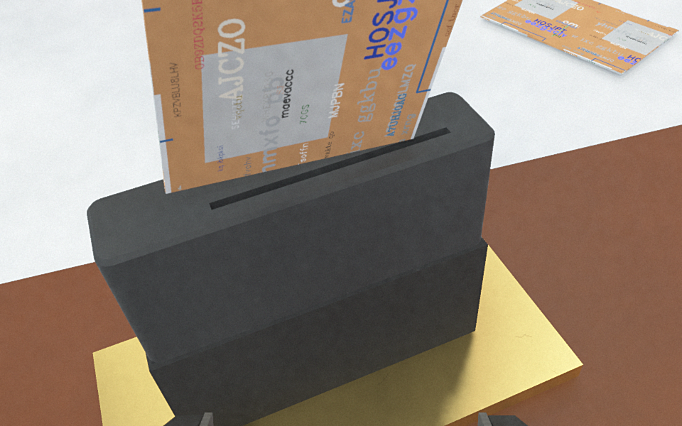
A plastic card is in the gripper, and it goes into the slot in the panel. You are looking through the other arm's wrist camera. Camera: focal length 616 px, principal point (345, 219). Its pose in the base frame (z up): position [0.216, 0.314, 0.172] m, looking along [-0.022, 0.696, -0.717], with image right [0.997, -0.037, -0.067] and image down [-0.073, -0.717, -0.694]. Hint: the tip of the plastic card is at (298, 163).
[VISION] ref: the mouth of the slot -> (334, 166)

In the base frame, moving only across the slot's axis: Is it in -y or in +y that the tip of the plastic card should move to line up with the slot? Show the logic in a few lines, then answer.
Move right ≈ 7.5 mm, along [1.00, 0.08, 0.00]
Move away from the camera ≈ 3.4 mm, along [-0.08, 1.00, 0.00]
y: 7.5 × 0.08 + 3.4 × 1.0 = 4.0 mm
Final answer: +y
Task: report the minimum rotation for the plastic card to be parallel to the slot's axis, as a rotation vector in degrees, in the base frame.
[-8, -13, 0]
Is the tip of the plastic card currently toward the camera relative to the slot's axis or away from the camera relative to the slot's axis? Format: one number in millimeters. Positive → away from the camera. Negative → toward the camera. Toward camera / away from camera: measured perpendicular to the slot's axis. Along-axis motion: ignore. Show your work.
Leading end at (298, 163), slot at (334, 166)
Gap along the axis ≈ 5.1 mm
Pushed straight in, it lands at (301, 181)
Its miss has a component of 10.6 px toward the camera
Scale that way ≈ 3.11 px/mm
Offset = 10.6 / 3.11 = 3.4 mm
Final answer: -3.4
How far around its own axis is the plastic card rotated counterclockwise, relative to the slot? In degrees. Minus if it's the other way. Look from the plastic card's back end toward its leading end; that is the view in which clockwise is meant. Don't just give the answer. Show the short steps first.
Across its leading end, its midline runs from (172, 191) to (406, 139)
Matched to the slot, that would run from (171, 188) to (408, 141)
So it's rolled about 2° counterclockwise
Final answer: 2
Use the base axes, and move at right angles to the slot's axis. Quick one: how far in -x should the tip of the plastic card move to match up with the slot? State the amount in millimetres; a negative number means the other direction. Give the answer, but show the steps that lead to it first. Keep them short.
Move right ≈ 7.5 mm, along [1.00, 0.08, 0.00]
Move away from the camera ≈ 3.4 mm, along [-0.08, 1.00, 0.00]
x: 7.5 × 1.0 + 3.4 × -0.08 = 7.2 mm
Final answer: -7.2
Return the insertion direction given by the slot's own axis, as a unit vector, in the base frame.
[0.00, 0.00, -1.00]
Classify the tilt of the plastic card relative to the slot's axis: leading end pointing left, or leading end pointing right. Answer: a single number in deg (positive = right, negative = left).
-12
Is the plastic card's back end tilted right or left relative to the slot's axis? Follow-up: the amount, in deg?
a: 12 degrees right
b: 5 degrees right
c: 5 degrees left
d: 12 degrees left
a
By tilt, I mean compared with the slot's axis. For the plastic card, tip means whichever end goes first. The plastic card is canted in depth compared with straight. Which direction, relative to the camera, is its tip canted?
Away from the camera
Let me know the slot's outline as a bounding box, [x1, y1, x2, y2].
[209, 127, 450, 209]
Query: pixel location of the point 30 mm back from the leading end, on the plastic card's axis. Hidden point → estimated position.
(315, 44)
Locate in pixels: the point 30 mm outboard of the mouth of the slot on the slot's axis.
(321, 40)
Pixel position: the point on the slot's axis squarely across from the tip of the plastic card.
(333, 148)
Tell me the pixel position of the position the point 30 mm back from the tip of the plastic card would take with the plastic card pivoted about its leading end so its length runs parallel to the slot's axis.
(276, 29)
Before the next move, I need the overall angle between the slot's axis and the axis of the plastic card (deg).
15 degrees
